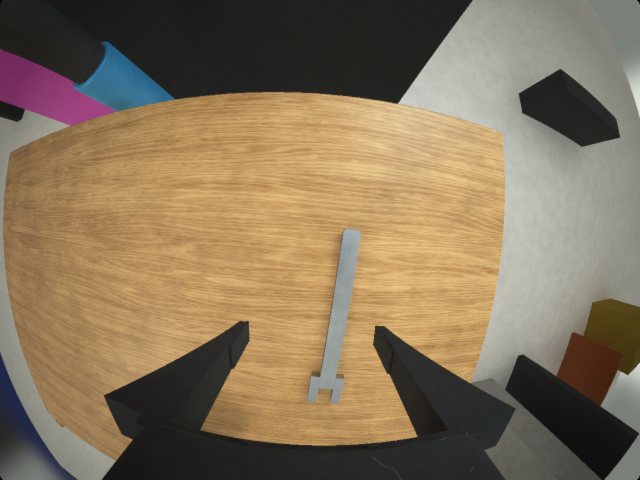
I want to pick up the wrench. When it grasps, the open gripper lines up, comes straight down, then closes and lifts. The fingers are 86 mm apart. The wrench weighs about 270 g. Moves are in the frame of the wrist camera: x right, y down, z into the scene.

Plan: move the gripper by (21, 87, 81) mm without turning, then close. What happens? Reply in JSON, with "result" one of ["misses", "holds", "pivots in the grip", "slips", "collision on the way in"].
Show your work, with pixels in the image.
Open fingertips: (294, 377) and (372, 377)
Their height above the table: 5 mm
Way in: clear.
The fingers overlap it by 4 mm from their tips.
Width at the pads: 36 mm
Once gripped, the pads press on it head-on.
Weight: about 270 g
Center of mass: (335, 334), 55 mm horizontally from the middle of where it's gripped
The pads can hold that.
Answer: {"result": "holds"}

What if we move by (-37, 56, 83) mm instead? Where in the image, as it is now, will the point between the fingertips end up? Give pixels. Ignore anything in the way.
(279, 352)

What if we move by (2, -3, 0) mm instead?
(314, 330)

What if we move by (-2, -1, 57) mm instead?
(311, 310)

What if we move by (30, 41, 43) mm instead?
(347, 358)

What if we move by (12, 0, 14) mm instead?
(328, 327)

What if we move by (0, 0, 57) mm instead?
(313, 311)

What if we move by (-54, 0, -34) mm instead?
(217, 350)

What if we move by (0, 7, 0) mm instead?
(312, 344)
